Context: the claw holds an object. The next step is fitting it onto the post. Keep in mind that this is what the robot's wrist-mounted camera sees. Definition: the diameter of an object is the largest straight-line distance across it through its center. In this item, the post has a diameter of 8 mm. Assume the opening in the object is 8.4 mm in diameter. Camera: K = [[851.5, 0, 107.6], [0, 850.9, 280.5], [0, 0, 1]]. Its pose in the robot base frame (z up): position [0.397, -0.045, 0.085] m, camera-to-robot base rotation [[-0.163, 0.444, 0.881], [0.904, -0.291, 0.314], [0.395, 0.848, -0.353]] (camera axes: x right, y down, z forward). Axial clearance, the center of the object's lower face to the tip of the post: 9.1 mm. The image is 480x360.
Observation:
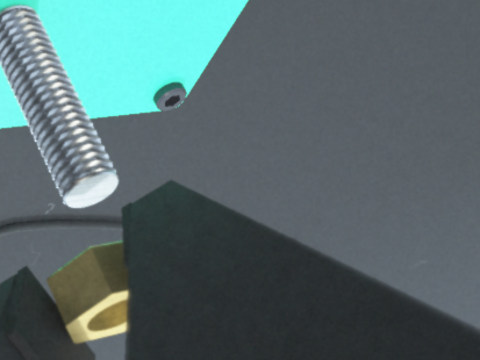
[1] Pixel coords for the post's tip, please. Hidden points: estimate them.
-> (92, 191)
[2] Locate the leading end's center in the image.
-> (96, 268)
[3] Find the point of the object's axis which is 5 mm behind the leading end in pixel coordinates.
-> (112, 301)
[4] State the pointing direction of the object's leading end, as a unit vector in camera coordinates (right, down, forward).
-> [-0.39, -0.85, 0.36]
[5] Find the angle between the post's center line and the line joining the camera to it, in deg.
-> 63°
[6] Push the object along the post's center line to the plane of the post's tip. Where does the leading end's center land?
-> (69, 209)
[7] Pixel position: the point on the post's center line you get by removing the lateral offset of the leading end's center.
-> (120, 250)
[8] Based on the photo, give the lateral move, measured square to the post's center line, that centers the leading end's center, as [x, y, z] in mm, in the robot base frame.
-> [-3.0, 2.8, 0.0]
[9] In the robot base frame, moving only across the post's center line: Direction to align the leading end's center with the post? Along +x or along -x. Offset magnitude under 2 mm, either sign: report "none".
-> -x
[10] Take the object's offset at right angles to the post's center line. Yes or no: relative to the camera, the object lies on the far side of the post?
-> Yes
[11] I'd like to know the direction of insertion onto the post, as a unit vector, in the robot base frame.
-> [0.00, 0.00, -1.00]
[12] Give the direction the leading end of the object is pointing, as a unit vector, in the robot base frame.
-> [0.01, 0.01, -1.00]
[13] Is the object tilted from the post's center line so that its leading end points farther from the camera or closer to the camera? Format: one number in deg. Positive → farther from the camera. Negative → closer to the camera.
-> 1
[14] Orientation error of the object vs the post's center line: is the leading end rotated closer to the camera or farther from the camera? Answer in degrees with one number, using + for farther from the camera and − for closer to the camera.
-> 1
